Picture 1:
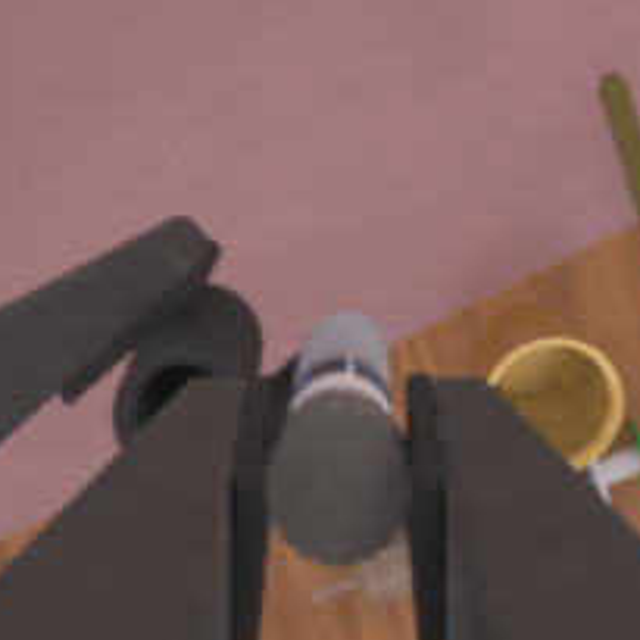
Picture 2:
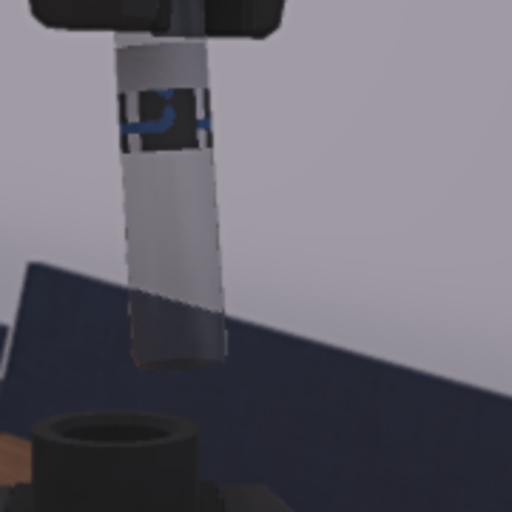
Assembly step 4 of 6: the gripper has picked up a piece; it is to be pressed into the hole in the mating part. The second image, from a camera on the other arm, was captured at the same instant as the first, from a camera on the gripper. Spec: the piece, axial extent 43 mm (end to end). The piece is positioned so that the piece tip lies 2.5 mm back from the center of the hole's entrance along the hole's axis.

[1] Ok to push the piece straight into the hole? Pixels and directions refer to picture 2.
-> Not yet. Swing the piece's rear end 3° to the right and 2° toward the viewer, pivoting on its tip. Shift the piece 6.1 mm to the left and 17.6 mm toward the viewer. Then guide it straight in.
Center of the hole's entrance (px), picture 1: (181, 414)
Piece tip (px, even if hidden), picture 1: (344, 356)
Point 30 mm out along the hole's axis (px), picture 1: (145, 532)
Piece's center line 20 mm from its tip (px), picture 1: (341, 407)
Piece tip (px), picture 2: (180, 364)
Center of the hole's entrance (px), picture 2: (115, 427)
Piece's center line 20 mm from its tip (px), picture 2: (167, 162)
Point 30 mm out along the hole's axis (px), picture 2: (114, 85)
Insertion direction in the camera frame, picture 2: [0.00, 0.99, -0.11]
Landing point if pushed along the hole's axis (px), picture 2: (180, 389)
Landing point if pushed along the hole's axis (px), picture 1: (344, 349)

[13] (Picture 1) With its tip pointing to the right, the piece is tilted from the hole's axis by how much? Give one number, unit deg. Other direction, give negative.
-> 1

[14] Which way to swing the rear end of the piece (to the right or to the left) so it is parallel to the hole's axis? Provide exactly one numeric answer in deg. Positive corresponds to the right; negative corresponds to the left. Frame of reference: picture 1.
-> 1
